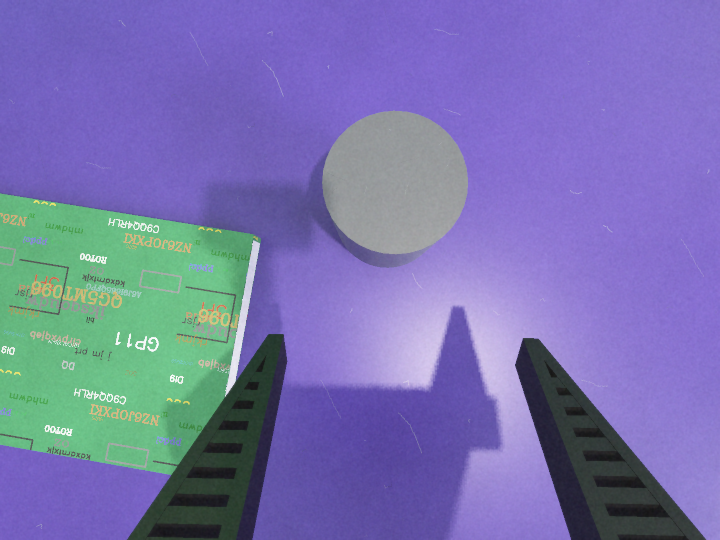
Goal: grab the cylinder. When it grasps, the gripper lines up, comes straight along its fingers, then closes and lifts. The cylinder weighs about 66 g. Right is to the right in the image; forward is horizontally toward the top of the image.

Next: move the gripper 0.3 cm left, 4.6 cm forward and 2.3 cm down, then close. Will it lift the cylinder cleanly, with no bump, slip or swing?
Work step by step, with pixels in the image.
Open fingertips: [290, 208] and [485, 210]
Their height above the table: 2.7 cm
Way in: clear.
The fingers overlap it by 3.2 cm from their tips.
Width at the pads: 4.1 cm
Once gripped, the pads press on it head-on.
Weight: about 66 g
Center of mass: [390, 201]
The pads can hold that.
Answer: Yes.

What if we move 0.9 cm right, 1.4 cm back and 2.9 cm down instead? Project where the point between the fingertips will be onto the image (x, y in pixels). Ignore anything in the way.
[420, 381]

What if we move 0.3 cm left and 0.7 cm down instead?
[390, 347]

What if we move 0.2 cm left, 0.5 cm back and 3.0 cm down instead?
[390, 354]

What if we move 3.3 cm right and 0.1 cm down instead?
[515, 350]
